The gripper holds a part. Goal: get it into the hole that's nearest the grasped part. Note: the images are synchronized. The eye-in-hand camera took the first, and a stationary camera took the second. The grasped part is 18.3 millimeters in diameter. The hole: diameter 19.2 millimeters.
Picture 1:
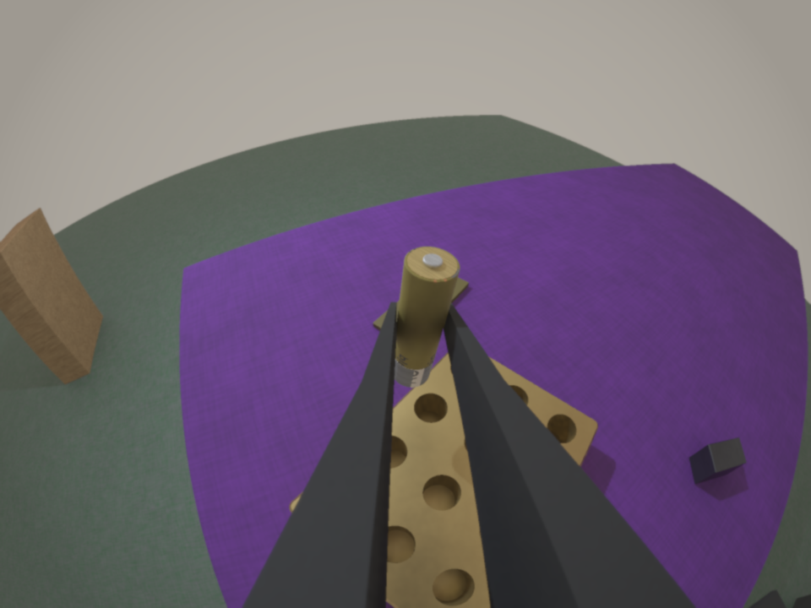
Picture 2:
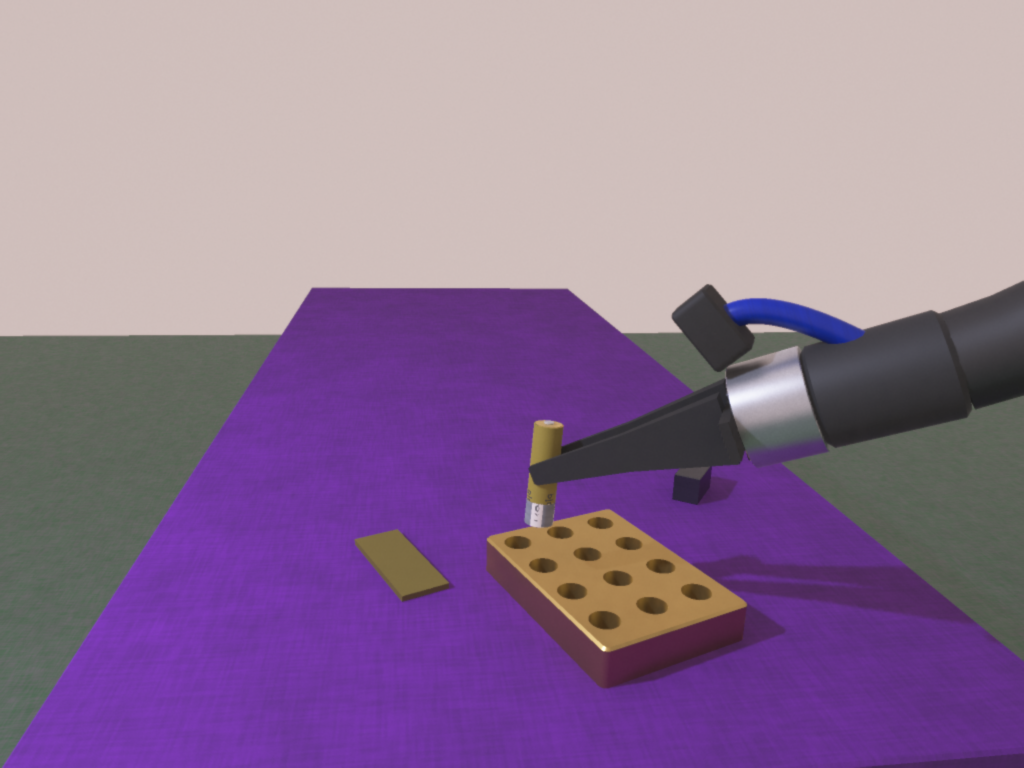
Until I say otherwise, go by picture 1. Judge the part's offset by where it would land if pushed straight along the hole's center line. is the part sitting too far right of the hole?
no
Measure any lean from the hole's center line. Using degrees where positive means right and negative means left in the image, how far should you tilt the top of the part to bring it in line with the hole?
-6°
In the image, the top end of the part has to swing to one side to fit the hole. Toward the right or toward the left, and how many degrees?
Toward the left, 6°
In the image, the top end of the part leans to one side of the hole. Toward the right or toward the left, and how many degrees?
Toward the right, 6°
